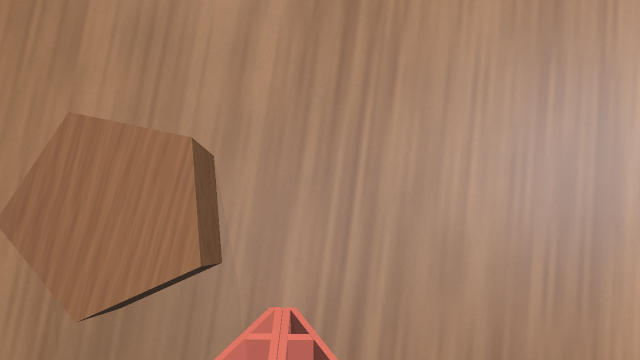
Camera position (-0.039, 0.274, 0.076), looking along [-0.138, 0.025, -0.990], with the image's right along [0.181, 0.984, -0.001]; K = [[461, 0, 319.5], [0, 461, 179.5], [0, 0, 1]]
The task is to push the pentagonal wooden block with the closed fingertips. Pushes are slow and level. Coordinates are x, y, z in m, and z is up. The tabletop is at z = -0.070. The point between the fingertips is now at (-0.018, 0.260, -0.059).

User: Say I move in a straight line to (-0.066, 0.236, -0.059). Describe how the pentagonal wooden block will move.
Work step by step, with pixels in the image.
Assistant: The push goes from (283, 329) to (176, 178).
In the image, it goes mostly up.
The center of mass is at (127, 213).
The push's line passes right of the center of mass.
Pushing up, right of the center of mass, turns it counterclockwise.
Answer: It slides, and turns counterclockwise by about 35° (seen from above).

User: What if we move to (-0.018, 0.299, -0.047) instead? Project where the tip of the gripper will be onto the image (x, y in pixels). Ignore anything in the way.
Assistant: (427, 310)

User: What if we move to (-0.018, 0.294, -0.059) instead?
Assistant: (402, 307)
